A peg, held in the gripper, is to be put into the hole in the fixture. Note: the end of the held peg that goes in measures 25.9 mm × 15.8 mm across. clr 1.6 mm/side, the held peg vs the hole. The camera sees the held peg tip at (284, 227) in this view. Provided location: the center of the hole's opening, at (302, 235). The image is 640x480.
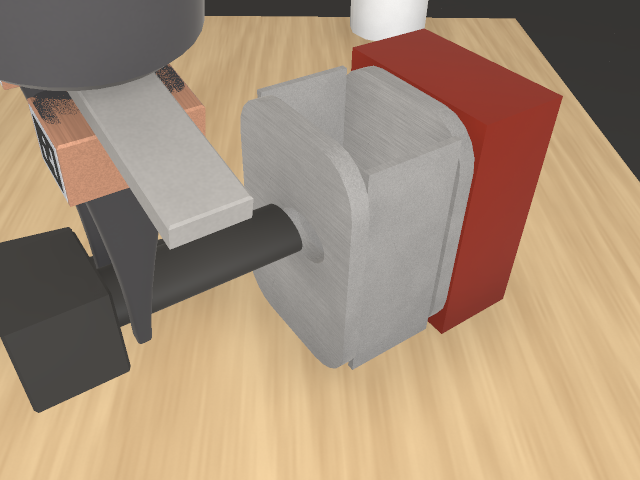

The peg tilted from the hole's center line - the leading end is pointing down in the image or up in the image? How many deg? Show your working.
Leading end at (284, 227)
50 mm back along its center line: (162, 275)
If it were straight, that would be at (162, 276)
The difference has a component of 0.7 px up in the image
At about 2.86 px/mm, that's 0.7 / 2.86 = 0.2 mm
Its tail end leans asin(0.2 / 50) = 0° that way
Answer: 0°
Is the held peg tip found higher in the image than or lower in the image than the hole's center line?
Higher
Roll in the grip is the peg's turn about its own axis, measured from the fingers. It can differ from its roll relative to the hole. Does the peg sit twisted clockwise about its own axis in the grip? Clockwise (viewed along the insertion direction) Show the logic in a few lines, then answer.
Across its leading end, its midline runs from (283, 211) to (284, 242)
Square in the fingers, that would run from (286, 213) to (282, 240)
So it's rolled about 11° counterclockwise
Answer: No
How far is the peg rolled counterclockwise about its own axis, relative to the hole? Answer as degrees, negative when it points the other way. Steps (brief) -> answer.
Across its leading end, its midline runs from (283, 211) to (284, 242)
Matched to the hole, that would run from (283, 211) to (284, 242)
So it's rolled about 0°
Answer: 0
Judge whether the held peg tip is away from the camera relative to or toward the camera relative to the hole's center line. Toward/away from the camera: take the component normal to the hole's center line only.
Away
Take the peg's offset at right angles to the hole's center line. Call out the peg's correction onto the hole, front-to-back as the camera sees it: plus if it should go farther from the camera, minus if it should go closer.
-5.0 mm
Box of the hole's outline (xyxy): [282, 207, 324, 263]
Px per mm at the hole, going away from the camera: 1.1
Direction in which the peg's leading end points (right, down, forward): [0.82, -0.35, 0.45]
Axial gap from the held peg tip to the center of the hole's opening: 3.5 mm
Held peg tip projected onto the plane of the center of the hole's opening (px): (291, 224)
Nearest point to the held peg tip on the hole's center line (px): (294, 238)
